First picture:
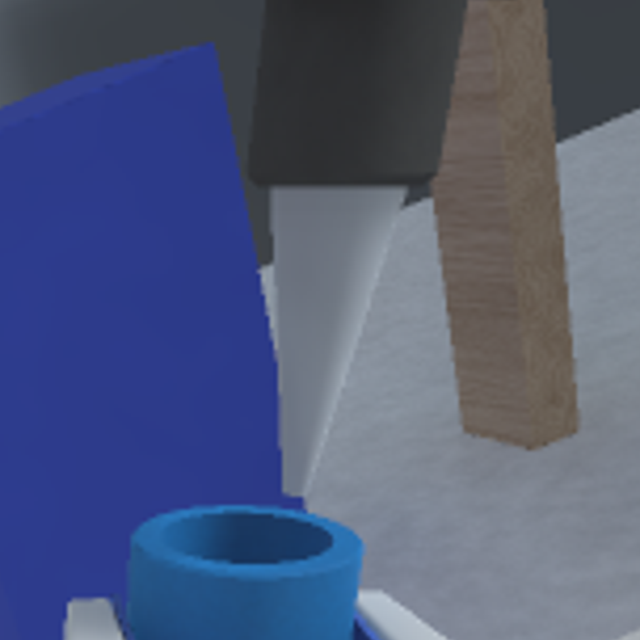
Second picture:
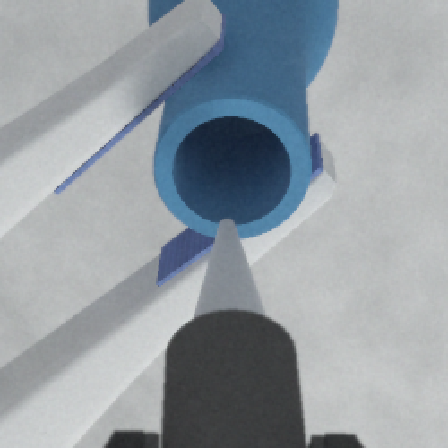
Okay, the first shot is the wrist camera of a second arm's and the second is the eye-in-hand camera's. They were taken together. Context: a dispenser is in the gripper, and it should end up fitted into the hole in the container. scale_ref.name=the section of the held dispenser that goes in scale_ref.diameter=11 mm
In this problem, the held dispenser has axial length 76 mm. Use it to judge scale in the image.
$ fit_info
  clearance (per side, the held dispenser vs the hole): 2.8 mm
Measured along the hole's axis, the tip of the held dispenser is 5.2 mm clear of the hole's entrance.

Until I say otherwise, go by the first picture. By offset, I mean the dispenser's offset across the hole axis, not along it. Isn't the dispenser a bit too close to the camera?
Yes
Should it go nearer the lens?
No
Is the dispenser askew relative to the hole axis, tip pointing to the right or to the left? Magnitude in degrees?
2 degrees left
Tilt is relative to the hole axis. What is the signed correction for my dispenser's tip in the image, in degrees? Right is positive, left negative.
2°
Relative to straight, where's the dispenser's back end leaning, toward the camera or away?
It's leaning away from the camera.
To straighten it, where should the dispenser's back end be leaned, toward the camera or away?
It should be leaned toward the camera.
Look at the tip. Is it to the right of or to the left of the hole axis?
Right
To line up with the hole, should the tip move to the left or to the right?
Left
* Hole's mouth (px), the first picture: (245, 536)
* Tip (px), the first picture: (294, 493)
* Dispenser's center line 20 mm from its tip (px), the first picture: (327, 263)
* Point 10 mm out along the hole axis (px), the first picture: (254, 434)
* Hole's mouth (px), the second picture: (231, 173)
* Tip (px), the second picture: (226, 225)
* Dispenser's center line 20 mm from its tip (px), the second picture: (229, 320)
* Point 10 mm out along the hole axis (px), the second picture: (228, 214)
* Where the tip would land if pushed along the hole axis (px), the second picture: (228, 204)
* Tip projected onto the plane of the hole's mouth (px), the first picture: (289, 546)
